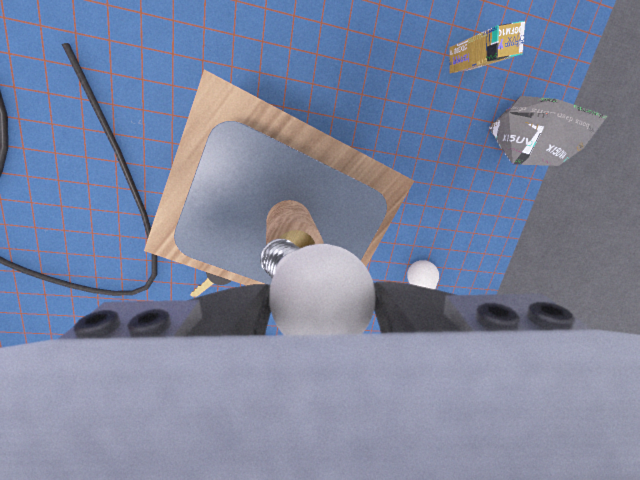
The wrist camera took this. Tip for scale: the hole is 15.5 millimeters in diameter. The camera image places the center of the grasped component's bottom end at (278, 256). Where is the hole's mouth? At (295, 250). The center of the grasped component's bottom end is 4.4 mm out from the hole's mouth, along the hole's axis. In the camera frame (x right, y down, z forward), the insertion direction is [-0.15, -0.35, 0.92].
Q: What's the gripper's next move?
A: Swing the grasped component's tail end 20° left and 3° closer to the camera, pivoting on its leading end. Shift the grasped component 6 mm right. Then push it straight in.

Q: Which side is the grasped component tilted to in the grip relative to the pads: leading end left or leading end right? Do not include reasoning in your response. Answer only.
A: Left

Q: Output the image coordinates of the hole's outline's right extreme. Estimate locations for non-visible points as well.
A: (316, 247)

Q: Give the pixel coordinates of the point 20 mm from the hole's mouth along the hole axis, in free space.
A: (300, 273)

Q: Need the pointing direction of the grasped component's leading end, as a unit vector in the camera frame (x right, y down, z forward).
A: [-0.49, -0.32, 0.81]

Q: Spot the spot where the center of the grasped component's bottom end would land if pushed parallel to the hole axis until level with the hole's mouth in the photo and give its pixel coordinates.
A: (277, 251)

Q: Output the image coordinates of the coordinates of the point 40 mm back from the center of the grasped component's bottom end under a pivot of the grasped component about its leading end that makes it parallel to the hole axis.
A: (283, 322)

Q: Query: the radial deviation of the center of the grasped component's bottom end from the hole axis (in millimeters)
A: 6 mm
